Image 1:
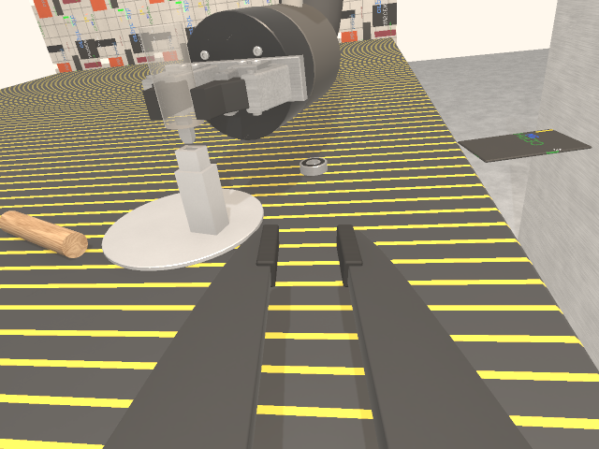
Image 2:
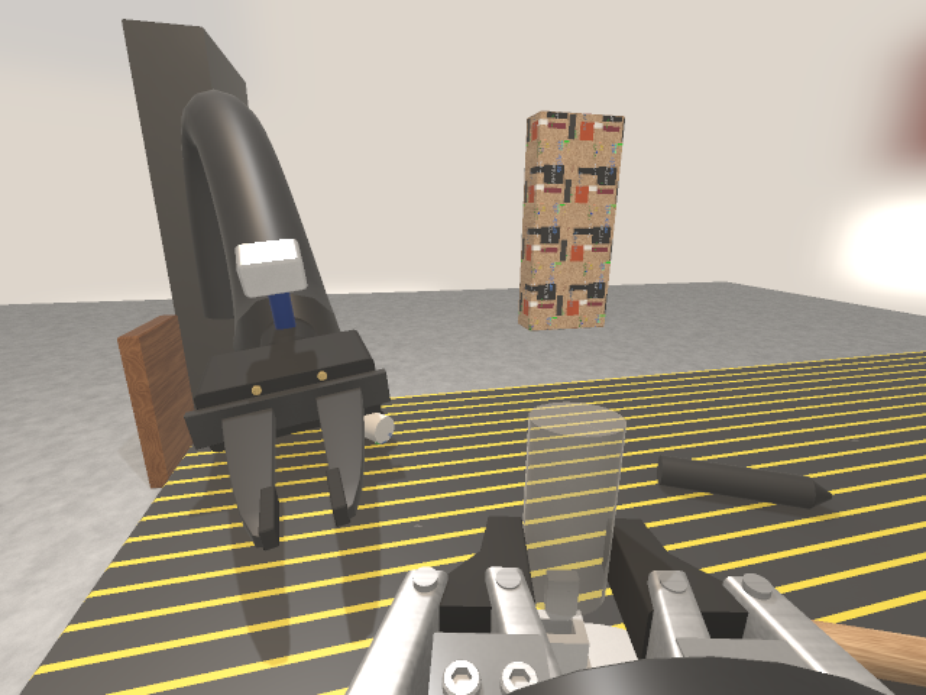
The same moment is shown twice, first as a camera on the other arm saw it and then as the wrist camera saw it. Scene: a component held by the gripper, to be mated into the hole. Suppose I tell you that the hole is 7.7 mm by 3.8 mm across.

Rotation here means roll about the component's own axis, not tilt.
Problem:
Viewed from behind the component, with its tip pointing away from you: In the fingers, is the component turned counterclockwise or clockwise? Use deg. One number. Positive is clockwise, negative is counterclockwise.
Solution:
0.0
